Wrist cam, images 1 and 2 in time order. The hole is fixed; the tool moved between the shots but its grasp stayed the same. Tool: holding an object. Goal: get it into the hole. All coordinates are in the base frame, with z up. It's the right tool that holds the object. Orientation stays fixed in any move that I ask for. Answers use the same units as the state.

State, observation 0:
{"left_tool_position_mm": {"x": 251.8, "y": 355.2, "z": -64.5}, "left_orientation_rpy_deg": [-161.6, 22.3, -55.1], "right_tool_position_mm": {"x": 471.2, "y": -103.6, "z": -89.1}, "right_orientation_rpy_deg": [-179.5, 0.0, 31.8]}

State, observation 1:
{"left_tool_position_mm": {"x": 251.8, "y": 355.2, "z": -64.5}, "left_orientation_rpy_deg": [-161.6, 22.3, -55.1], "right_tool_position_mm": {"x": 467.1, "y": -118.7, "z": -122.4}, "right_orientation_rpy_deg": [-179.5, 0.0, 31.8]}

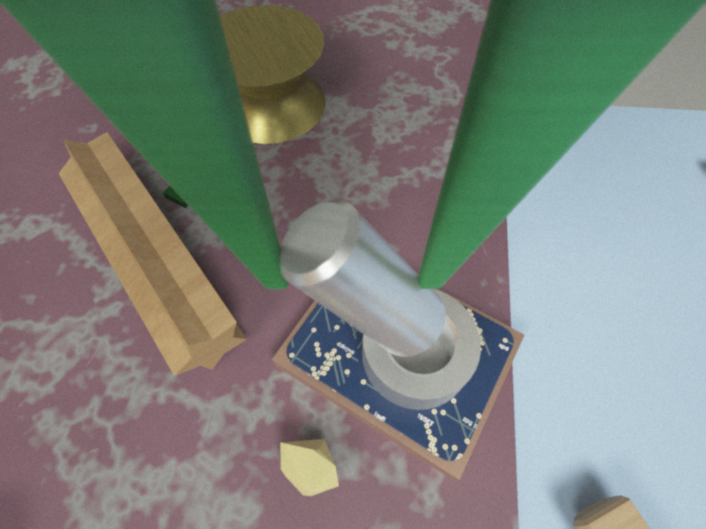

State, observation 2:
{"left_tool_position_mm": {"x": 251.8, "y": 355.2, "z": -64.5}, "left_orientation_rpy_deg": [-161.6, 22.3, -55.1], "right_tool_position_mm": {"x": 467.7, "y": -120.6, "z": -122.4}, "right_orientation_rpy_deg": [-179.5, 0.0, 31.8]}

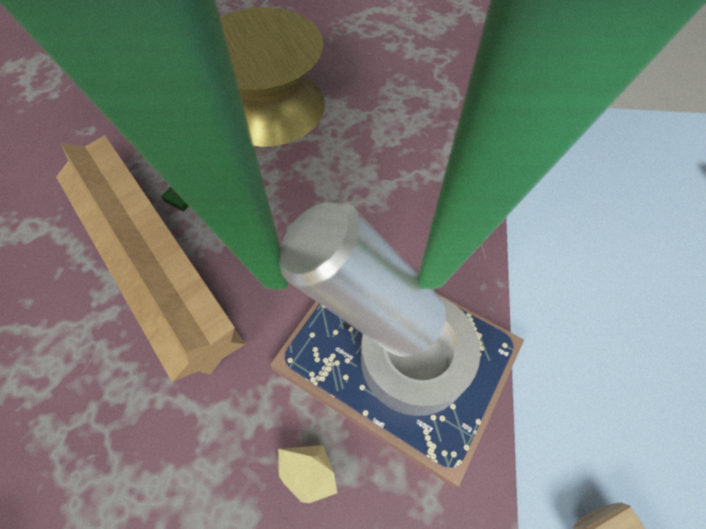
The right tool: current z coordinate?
-122.4 mm
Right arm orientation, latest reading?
[-179.5, 0.0, 31.8]
